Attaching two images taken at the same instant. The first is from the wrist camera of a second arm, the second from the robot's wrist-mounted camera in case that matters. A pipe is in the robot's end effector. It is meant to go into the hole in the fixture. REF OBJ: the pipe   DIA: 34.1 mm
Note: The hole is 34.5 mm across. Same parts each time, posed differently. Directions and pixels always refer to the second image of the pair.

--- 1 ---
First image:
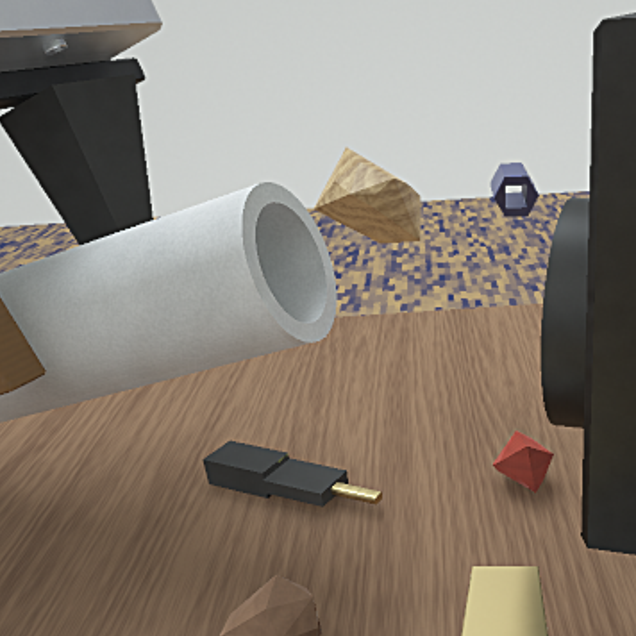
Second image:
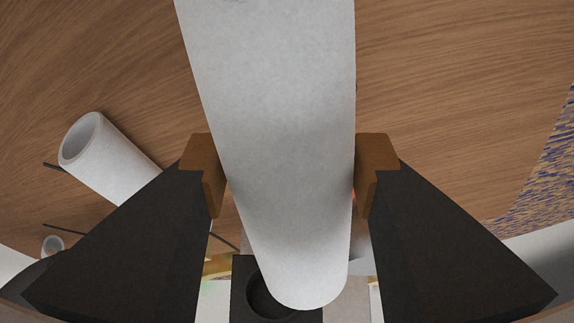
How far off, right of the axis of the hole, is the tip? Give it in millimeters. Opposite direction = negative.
18.2

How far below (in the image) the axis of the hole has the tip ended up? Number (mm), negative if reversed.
0.5
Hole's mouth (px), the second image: (274, 291)

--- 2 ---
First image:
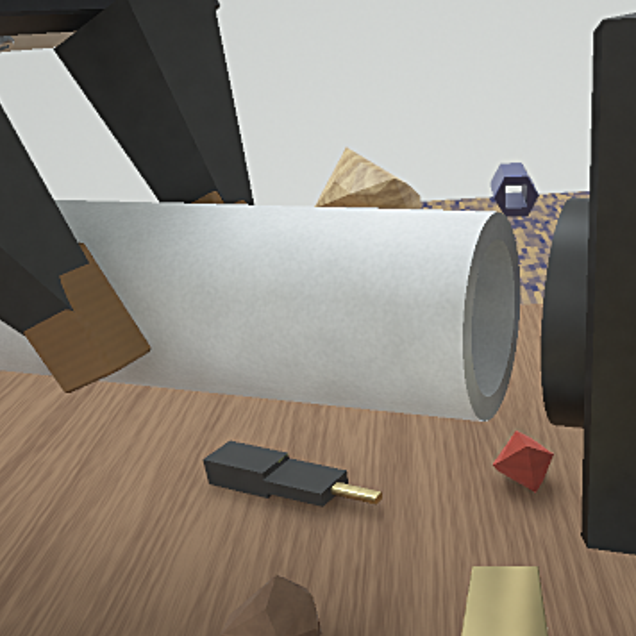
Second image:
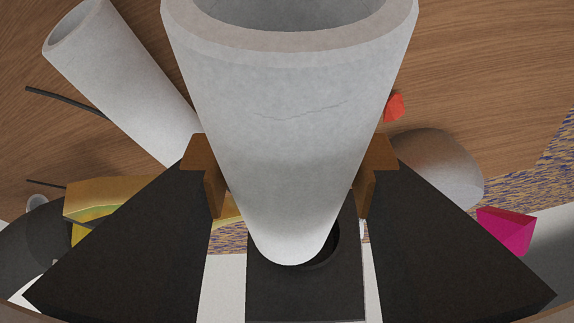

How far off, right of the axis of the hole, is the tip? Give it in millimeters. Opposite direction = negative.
-7.3

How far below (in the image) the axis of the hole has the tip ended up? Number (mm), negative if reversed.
1.1
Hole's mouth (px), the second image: (304, 231)

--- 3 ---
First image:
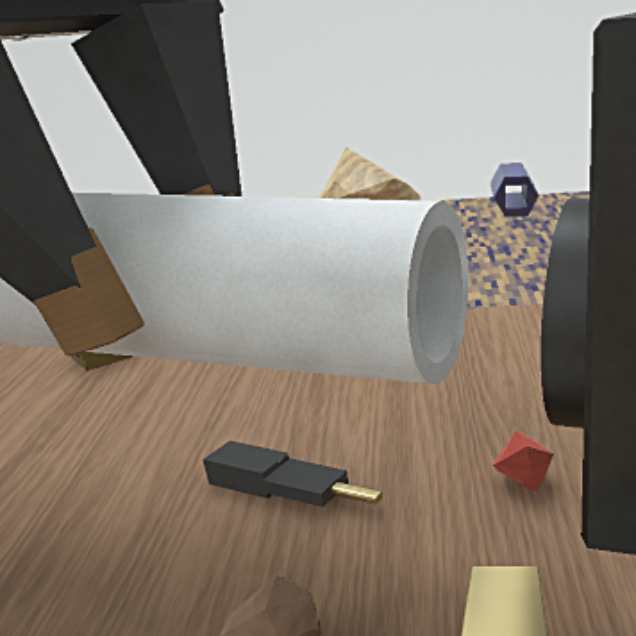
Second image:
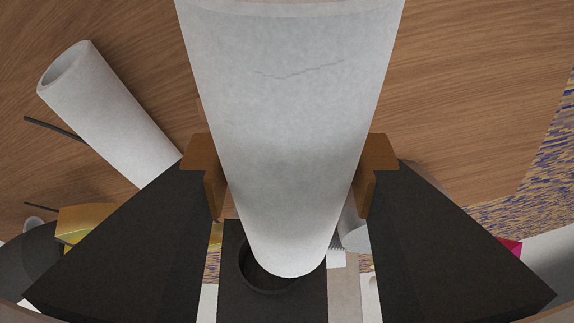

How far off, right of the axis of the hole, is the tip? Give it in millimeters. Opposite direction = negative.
9.5

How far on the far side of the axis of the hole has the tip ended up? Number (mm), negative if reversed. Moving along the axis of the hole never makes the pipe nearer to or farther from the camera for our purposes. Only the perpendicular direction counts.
0.3
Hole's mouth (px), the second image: (271, 258)

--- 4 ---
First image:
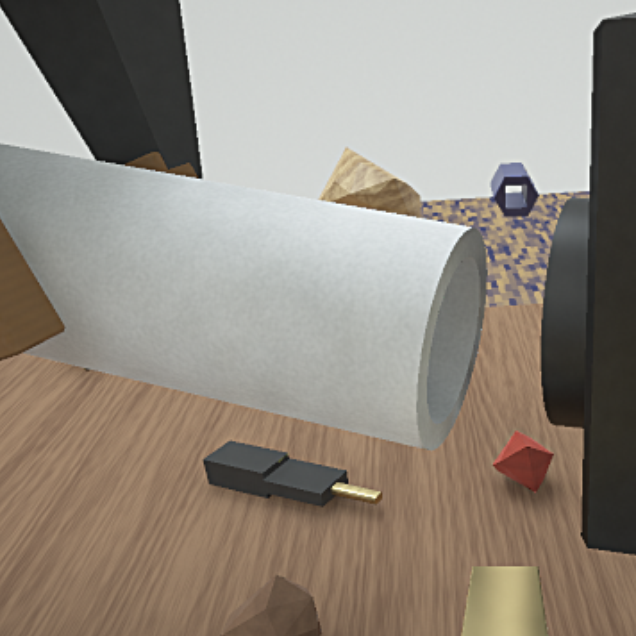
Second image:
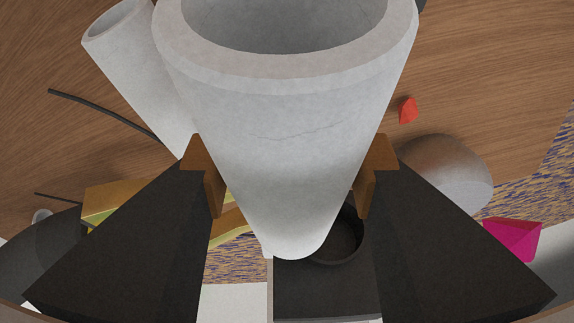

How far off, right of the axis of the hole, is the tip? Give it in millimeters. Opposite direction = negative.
-18.9

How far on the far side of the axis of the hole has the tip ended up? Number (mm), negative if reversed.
-5.9
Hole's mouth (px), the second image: (330, 228)
